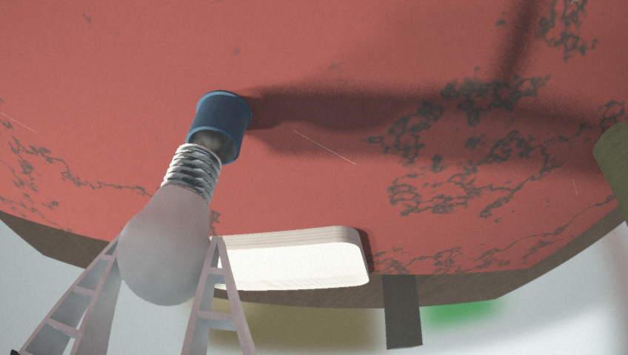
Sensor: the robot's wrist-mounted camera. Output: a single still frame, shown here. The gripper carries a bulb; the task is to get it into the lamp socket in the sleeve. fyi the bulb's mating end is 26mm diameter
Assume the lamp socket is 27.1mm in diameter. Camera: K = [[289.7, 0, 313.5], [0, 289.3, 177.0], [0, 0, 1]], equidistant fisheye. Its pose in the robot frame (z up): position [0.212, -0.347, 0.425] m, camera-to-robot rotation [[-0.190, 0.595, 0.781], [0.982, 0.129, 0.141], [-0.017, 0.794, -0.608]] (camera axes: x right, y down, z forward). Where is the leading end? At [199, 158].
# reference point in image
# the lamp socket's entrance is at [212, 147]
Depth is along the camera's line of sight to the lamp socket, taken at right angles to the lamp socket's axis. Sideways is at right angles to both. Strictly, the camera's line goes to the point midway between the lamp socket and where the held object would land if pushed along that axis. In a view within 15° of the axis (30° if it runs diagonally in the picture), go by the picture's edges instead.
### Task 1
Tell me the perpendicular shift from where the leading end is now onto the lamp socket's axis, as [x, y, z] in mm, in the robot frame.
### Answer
[0.8, 4.5, 0.0]

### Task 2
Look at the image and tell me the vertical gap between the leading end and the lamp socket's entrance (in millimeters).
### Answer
8.9 mm

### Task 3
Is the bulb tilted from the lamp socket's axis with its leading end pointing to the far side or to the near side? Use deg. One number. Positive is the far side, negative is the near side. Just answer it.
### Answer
-3

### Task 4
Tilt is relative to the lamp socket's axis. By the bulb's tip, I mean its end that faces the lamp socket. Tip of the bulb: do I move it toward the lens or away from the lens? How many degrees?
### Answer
Away from the lens, 3°

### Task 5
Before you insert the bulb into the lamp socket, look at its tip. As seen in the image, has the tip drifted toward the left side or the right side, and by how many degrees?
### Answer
The right side, 3 degrees

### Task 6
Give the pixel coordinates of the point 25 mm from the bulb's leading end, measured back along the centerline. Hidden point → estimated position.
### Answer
[183, 199]

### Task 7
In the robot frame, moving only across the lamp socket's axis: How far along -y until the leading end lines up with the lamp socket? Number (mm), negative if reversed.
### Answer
-4.5

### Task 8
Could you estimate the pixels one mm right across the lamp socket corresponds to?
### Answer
1.8

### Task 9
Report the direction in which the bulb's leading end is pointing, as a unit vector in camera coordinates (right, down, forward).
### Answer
[0.09, -0.81, 0.59]
